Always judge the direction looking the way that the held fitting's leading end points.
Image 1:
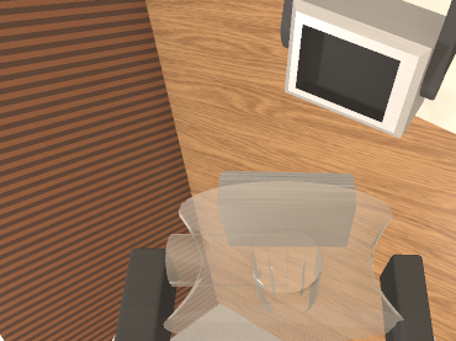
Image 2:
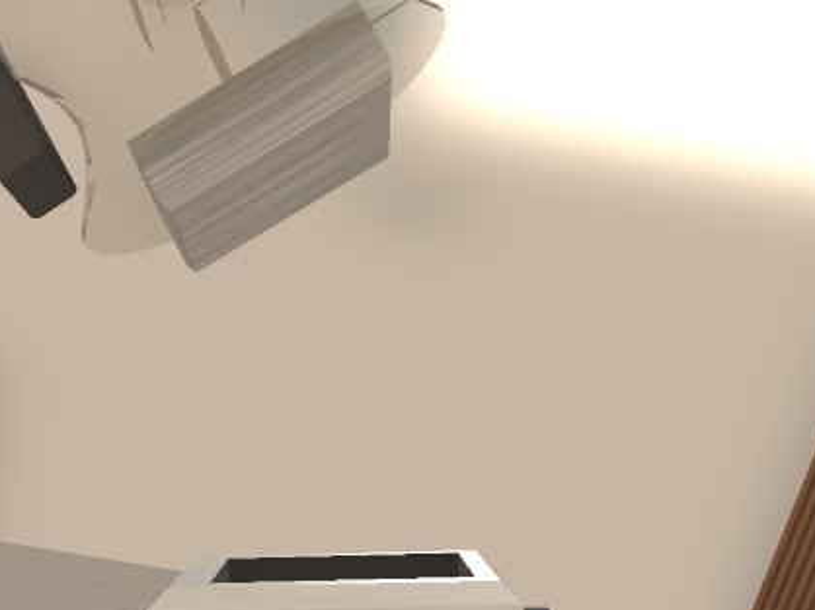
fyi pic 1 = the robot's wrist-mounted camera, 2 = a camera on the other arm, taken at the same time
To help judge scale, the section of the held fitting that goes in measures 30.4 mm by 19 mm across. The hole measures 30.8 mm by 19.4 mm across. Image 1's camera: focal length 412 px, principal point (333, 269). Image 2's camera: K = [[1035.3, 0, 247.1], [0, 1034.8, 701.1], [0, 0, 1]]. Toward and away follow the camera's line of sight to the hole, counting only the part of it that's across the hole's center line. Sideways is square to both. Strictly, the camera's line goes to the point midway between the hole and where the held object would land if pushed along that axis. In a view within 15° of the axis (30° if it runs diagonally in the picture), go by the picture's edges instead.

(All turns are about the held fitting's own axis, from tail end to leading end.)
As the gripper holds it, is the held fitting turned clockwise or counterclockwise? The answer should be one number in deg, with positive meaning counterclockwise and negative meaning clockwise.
3
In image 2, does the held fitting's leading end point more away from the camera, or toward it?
toward
